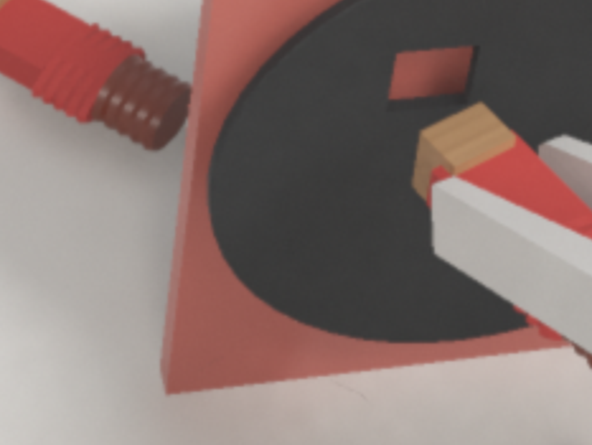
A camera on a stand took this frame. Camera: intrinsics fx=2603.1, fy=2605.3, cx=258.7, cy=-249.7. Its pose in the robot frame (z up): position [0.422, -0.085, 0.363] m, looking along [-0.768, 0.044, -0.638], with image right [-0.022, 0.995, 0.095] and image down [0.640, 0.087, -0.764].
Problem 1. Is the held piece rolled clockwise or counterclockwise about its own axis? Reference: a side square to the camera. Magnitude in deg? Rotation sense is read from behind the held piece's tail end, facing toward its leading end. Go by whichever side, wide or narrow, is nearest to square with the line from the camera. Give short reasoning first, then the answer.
Across its leading end, its midline runs from x=416, y=157 to x=474, y=128
Square to the camera, that would run from x=419, y=168 to x=471, y=116
So it's rolled about 34° clockwise
Answer: Clockwise, 34°
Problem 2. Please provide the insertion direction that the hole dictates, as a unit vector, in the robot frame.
[-0.97, -0.23, 0.00]
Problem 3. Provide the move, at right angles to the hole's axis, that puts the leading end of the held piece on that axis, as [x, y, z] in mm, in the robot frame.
[-0.4, 1.8, -0.5]
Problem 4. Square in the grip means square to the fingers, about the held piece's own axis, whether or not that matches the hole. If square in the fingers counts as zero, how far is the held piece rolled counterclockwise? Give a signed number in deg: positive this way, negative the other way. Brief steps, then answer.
Across its leading end, its midline runs from x=416, y=157 to x=474, y=128
Square in the fingers, that would run from x=417, y=153 to x=473, y=132
So it's rolled about 9° counterclockwise
Answer: 9
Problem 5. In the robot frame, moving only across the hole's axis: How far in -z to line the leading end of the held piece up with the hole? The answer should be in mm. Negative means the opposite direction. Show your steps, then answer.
Move right ≈ 1.5 mm, along [-0.22, 0.91, 0.35]
Move away from the camera ≈ 1.1 mm, along [-0.08, 0.34, -0.94]
z: 1.5 × 0.35 + 1.1 × -0.94 = -0.5 mm
Answer: 0.5
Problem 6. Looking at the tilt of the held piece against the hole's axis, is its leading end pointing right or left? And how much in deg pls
Left, 22°
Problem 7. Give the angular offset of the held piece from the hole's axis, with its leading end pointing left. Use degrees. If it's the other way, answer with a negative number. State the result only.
22
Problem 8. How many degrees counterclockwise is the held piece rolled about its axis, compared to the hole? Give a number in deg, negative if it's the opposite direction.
1
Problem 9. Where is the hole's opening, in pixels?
x=432, y=79
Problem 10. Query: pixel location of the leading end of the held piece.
x=445, y=142
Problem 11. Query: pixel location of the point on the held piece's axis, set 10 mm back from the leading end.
x=484, y=182
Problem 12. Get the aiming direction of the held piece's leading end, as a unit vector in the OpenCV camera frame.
[-0.57, -0.54, 0.62]
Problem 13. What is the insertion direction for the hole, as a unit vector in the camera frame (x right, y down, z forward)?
[-0.21, -0.64, 0.74]
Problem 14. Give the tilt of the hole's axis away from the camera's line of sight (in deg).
51°
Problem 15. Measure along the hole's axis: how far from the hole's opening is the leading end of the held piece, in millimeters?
14.3 mm
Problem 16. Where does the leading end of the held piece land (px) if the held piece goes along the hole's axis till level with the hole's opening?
x=422, y=78
